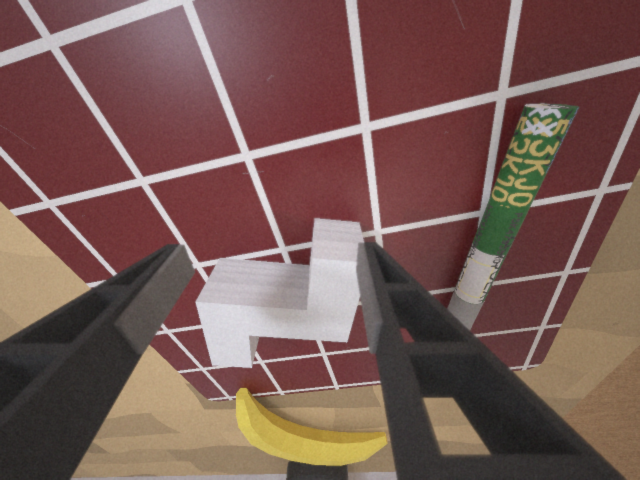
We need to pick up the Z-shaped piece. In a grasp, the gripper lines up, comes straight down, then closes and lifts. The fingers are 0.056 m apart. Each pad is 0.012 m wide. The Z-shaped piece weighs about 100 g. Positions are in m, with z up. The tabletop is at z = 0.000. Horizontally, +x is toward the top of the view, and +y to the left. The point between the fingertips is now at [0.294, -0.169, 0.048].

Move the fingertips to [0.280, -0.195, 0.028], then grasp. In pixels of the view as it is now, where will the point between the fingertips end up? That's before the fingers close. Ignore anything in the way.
[343, 253]

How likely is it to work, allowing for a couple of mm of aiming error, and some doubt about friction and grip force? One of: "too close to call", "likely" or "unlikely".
likely
